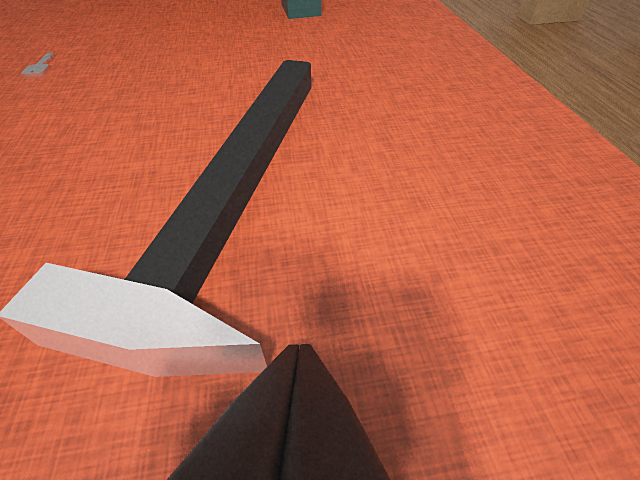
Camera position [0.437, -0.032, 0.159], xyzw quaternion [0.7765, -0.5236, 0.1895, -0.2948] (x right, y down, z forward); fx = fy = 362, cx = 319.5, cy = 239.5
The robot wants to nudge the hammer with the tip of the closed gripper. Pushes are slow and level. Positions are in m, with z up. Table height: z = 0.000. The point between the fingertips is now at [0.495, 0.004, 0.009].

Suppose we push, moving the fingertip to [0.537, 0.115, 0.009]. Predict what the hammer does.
It slides, and turns counterclockwise by about 40° (seen from above).

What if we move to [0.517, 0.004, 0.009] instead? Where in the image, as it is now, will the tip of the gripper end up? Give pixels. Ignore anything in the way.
[318, 307]

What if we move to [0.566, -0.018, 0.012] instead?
[390, 243]
